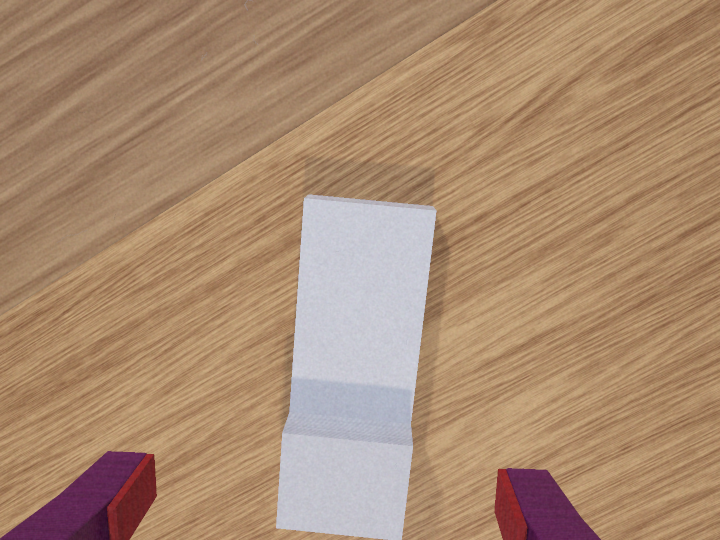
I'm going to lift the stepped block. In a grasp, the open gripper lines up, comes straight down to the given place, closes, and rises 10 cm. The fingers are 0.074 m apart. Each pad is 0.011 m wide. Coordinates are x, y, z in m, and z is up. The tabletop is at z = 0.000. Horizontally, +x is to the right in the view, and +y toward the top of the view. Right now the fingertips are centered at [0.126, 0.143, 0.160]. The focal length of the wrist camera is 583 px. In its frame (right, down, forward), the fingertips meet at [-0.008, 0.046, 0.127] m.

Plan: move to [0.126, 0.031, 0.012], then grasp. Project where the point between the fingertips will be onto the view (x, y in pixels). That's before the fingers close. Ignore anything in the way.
[356, 512]

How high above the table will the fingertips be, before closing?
0.012 m

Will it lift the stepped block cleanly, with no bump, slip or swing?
No
